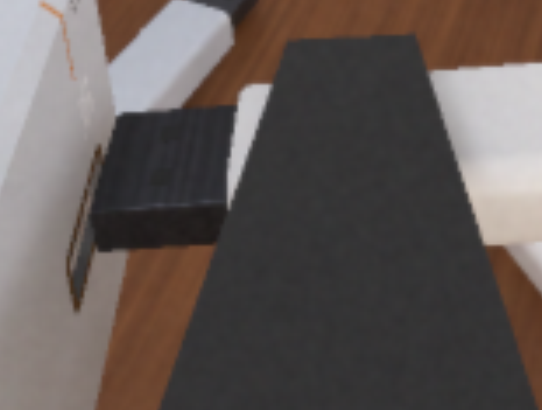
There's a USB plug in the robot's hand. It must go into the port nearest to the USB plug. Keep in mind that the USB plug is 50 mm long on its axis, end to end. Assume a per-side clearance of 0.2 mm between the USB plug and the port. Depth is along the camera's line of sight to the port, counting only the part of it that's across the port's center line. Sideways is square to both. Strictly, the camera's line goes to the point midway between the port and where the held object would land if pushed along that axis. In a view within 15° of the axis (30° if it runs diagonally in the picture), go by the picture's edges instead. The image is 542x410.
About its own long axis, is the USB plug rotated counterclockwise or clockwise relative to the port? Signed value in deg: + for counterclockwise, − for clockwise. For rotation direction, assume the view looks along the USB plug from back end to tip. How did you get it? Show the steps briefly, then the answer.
Across its tip, its midline runs from (102, 159) to (111, 199)
Matched to the port, that would run from (102, 160) to (111, 198)
So it's rolled about 2° clockwise
Answer: -2
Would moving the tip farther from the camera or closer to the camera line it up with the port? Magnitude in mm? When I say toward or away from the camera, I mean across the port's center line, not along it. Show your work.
Tip at (107, 179), port at (88, 224)
Gap along the axis ≈ 2.6 mm
Pushed straight in, it lands at (78, 181)
Its miss has a component of 11.4 px closer to the camera
Scale that way ≈ 2.85 px/mm
Offset = 11.4 / 2.85 = 4.0 mm
Answer: Farther, 4.0 mm
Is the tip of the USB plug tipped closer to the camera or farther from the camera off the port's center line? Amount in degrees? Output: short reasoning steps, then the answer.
If it were straight, the USB plug would be seen about 76° from end-on
It's seen about 74° from end-on
Its back end leans 76 - 74 = 2° closer to the camera, so its tip points farther from the camera
Answer: Farther, 2°
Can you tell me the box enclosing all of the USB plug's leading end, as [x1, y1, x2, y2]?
[87, 111, 124, 254]
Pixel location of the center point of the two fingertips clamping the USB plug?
(356, 107)
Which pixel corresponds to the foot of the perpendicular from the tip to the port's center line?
(116, 223)
